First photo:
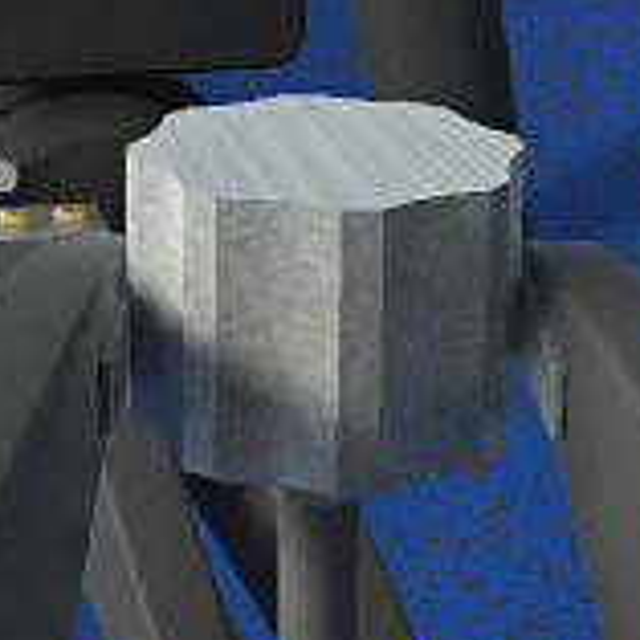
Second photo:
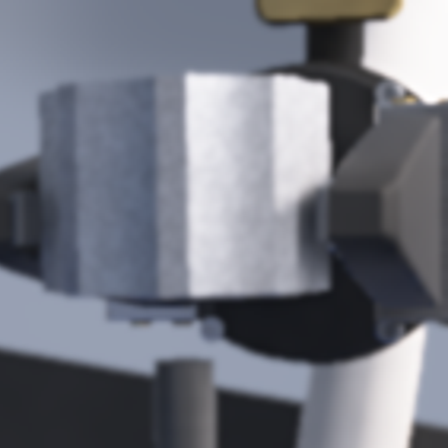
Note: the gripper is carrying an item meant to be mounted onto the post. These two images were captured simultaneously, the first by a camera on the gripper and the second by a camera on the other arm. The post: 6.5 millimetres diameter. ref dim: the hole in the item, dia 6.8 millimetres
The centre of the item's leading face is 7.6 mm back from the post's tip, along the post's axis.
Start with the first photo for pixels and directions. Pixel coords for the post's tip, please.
(320, 487)
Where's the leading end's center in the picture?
(322, 405)
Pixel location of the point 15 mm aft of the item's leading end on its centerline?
(325, 224)
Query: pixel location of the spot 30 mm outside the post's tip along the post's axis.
(326, 127)
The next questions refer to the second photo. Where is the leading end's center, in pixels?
(184, 290)
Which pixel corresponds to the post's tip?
(183, 361)
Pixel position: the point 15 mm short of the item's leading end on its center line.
(182, 150)
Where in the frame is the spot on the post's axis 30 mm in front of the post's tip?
(180, 78)
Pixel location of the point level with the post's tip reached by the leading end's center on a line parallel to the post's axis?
(185, 359)
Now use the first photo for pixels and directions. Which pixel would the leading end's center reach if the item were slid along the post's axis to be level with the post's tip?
(321, 494)
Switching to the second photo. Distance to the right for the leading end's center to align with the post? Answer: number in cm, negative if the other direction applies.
-0.02
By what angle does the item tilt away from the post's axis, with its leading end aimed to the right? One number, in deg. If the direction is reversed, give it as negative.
0
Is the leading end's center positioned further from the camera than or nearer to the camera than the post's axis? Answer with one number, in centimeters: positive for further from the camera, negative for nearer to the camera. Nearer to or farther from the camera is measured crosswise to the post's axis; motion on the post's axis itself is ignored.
0.13
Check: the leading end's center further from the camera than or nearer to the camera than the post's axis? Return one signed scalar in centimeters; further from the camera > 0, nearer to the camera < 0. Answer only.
0.13
